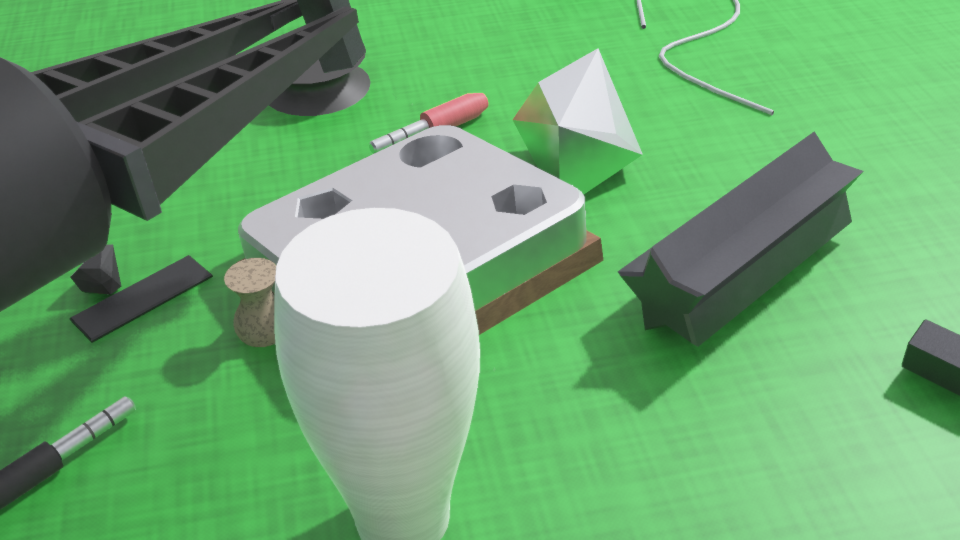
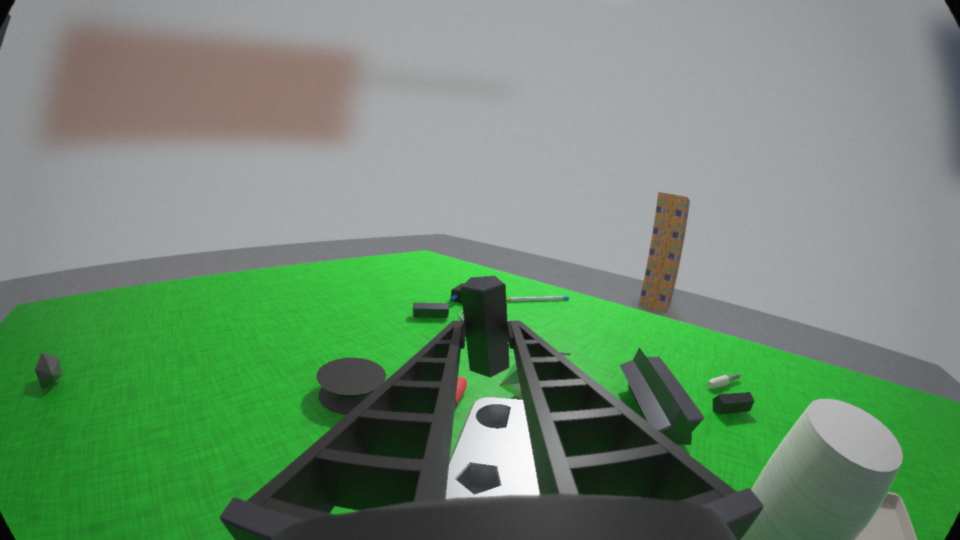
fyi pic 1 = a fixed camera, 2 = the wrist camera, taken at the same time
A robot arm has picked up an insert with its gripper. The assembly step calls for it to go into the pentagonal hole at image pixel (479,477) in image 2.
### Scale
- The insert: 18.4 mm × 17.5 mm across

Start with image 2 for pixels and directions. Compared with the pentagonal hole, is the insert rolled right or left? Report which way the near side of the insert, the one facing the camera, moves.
right

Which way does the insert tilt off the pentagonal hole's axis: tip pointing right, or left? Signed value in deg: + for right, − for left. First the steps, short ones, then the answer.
Tip at (489, 366)
30 mm back along its center line: (484, 308)
If it were straight, that would be at (490, 305)
The difference has a component of 5.3 px left
At about 2.32 px/mm, that's 5.3 / 2.32 = 2.3 mm
Its rear end leans asin(2.3 / 30) = 4° that way, so its tip points right
Answer: 4

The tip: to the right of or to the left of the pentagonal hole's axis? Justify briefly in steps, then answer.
Tip at (489, 366), pentagonal hole at (479, 477)
Gap along the axis ≈ 53.6 mm
Pushed straight in, it lands at (488, 450)
Its miss has a component of 8.4 px right
Scale that way ≈ 1.95 px/mm
Offset = 8.4 / 1.95 = 4.3 mm
Answer: right

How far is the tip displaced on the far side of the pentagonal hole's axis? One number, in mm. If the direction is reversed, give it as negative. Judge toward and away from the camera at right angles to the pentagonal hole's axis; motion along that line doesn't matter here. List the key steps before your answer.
Image 2: tip at (489, 366), pentagonal hole at (479, 477)
Image 1: tip at (341, 60), pentagonal hole at (321, 204)
Let g be the gap along the axis, d the offset away from image 2's camera, and s the offset to the right in image 2
s ≈ 4.3 mm
In image 2 it looks 51.2 mm out along the axis: 0.68 g + 0.74 d - 0.01 s = 51.2
In image 1 it looks 19.0 mm across the axis (right is positive): 0.81 d + 0.59 s = 19.0
Solving: g = 53.2 mm, d = 20.3 mm
Answer: 20.3

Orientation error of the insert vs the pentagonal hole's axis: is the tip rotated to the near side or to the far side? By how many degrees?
far side, 7°

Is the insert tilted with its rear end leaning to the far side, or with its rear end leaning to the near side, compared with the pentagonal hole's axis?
near side

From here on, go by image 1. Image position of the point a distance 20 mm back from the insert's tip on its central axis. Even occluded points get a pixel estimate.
(324, 12)

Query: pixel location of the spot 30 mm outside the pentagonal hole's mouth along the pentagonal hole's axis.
(306, 137)

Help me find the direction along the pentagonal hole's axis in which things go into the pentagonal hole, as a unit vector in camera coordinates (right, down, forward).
[0.11, 0.81, 0.58]

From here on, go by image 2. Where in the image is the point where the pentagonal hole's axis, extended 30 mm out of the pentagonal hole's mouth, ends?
(479, 432)

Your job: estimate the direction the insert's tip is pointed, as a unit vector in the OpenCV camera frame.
[0.08, 0.95, 0.32]

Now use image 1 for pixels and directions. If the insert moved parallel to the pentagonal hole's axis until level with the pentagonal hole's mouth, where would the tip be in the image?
(365, 183)
